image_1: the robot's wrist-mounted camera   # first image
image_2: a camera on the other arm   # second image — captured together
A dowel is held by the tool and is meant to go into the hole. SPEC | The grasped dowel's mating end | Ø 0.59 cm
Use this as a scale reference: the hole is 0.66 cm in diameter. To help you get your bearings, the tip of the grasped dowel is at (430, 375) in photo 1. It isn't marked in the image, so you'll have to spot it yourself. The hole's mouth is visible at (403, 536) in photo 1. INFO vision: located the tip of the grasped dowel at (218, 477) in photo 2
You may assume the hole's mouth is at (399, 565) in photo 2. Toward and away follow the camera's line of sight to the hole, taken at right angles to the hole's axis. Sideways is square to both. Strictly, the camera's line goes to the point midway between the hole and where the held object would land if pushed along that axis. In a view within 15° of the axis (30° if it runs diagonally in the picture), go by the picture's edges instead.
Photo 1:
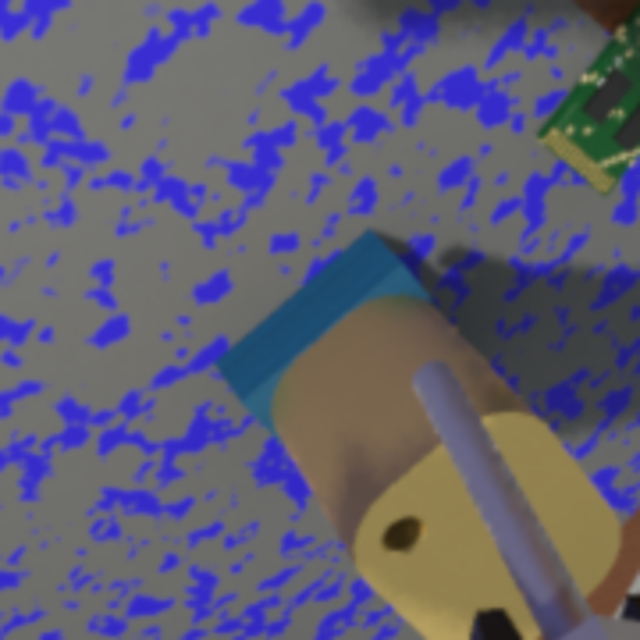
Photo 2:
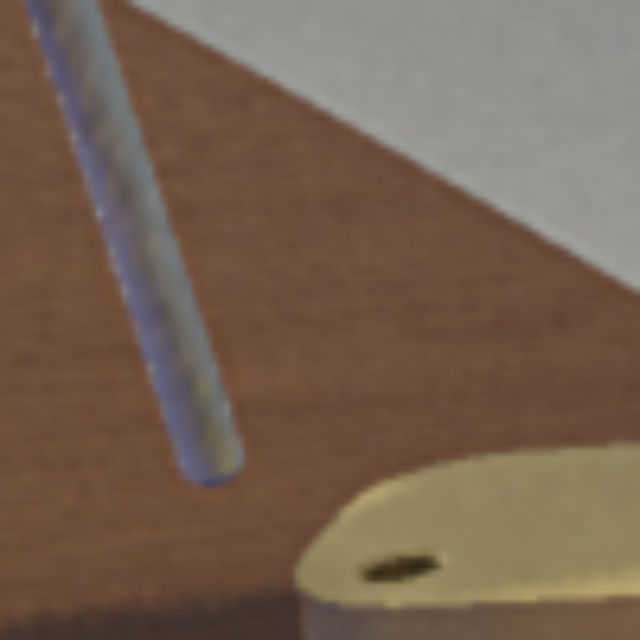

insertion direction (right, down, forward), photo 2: [0.22, 0.93, 0.28]

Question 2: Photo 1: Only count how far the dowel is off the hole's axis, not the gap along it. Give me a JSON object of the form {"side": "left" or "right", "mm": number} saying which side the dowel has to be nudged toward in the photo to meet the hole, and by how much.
{"side": "left", "mm": 17}

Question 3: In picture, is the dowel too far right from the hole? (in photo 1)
Yes

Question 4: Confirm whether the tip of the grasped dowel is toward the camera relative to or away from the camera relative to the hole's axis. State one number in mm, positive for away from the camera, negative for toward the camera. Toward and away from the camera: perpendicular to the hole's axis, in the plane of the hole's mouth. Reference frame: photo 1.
-25

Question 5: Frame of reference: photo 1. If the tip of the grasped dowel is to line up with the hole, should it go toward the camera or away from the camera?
away
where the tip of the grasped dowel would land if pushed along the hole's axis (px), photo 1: (424, 367)
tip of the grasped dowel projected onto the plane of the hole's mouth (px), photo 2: (223, 502)
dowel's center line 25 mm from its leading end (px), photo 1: (485, 473)
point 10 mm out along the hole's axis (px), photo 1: (428, 573)

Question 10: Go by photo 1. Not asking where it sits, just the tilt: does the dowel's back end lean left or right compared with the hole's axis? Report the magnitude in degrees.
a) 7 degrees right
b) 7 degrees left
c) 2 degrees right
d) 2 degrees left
b
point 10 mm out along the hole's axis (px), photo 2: (379, 449)

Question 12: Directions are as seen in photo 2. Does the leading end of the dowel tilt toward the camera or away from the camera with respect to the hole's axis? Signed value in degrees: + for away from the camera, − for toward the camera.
4

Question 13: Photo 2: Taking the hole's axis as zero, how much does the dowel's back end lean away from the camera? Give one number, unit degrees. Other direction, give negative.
-4
